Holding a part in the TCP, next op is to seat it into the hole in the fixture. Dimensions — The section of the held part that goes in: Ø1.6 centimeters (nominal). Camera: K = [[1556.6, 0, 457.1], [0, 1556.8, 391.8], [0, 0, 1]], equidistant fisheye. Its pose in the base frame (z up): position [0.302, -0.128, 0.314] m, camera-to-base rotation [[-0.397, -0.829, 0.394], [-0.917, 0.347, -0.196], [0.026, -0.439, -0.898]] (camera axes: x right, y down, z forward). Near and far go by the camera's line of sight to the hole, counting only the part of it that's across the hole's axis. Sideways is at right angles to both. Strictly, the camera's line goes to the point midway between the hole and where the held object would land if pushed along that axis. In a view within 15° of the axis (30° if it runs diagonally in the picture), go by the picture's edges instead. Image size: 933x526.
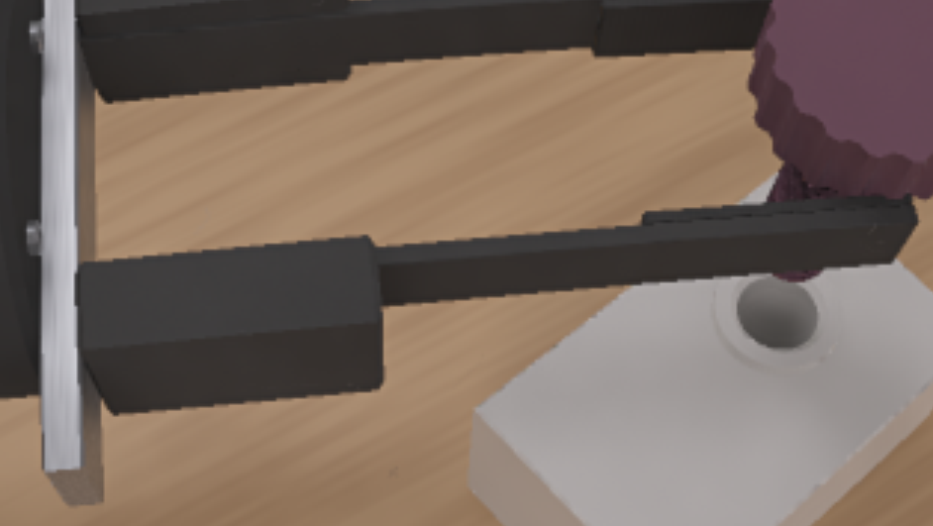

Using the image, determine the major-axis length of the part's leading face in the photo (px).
77 px
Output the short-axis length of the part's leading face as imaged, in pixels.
66 px
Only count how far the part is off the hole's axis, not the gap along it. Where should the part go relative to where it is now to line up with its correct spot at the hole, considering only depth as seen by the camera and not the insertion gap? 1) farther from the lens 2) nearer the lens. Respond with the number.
1
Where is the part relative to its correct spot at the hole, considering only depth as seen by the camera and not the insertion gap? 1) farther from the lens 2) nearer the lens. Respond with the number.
2
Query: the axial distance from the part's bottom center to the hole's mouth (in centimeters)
2.79 cm
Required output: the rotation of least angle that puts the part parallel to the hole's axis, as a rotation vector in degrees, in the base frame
[1, 5, 0]
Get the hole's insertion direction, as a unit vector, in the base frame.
[0.00, 0.00, -1.00]
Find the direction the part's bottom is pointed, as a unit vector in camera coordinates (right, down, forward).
[-0.04, 0.36, 0.93]
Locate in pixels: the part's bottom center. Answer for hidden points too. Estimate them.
[790, 246]
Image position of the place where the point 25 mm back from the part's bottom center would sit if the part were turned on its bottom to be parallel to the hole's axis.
[820, 171]
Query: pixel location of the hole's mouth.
[779, 308]
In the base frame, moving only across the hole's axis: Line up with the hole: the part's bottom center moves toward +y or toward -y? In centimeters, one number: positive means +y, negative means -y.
-0.44
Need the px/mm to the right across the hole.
4.9
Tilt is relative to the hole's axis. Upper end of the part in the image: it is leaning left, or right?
right
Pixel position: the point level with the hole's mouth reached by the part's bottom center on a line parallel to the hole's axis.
[761, 318]
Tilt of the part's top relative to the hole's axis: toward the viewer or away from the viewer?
Toward
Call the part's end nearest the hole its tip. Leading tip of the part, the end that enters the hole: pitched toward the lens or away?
Away
